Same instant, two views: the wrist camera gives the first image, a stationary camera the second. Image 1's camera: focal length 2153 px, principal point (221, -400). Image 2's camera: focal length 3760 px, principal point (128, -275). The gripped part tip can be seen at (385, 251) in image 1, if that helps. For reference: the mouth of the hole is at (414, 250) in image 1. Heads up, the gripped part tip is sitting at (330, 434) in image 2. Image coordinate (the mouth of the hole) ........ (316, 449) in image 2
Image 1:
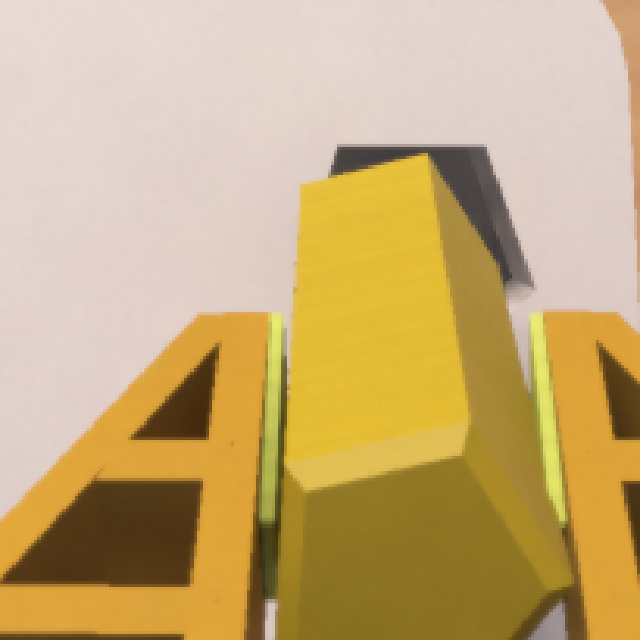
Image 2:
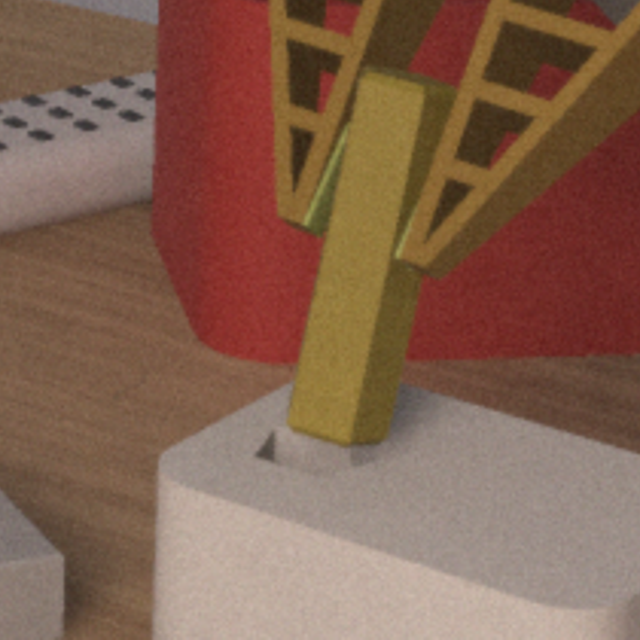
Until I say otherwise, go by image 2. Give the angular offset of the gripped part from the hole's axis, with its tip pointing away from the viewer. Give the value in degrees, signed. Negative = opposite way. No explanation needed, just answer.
-11
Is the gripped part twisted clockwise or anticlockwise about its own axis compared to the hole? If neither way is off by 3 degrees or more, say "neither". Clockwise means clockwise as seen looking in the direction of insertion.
anticlockwise
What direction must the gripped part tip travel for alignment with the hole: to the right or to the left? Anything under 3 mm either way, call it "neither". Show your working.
Tip at (330, 434), hole at (316, 449)
Gap along the axis ≈ 3.2 mm
Pushed straight in, it lands at (329, 454)
Its miss has a component of 13.2 px to the right
Scale that way ≈ 6.77 px/mm
Offset = 13.2 / 6.77 = 1.9 mm
Answer: neither
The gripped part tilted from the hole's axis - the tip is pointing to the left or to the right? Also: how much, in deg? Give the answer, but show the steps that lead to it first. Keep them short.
Tip at (330, 434)
50 mm back along its center line: (401, 104)
If it were straight, that would be at (344, 112)
The difference has a component of 57.0 px to the right
At about 6.87 px/mm, that's 57.0 / 6.87 = 8.3 mm
Its tail end leans asin(8.3 / 50) = 10° that way, so its tip points to the left
Answer: left, 10 degrees
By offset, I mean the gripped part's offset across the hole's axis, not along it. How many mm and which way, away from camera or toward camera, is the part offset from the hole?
1.4 mm toward the camera.
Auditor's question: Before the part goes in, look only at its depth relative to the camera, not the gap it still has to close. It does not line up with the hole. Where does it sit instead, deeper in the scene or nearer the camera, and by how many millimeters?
Nearer the camera, 1.4 mm
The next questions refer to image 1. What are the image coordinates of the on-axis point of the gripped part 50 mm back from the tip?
(408, 543)
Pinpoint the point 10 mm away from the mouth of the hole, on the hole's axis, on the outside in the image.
(424, 258)
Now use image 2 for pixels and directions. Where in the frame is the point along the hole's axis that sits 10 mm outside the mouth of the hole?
(319, 386)
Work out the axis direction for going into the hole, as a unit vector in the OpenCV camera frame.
[-0.03, 0.97, 0.22]
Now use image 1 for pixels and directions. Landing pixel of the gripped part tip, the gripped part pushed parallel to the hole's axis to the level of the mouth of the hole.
(383, 249)
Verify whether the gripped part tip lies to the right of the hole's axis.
no
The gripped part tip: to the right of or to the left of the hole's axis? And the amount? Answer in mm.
left, 2.4 mm
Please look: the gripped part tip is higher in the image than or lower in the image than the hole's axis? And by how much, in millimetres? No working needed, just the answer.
higher, 0.1 mm
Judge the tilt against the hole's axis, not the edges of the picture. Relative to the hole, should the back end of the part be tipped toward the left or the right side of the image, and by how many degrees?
Toward the right side, 2 degrees
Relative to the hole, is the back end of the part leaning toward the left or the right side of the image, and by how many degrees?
Toward the left side, 2 degrees
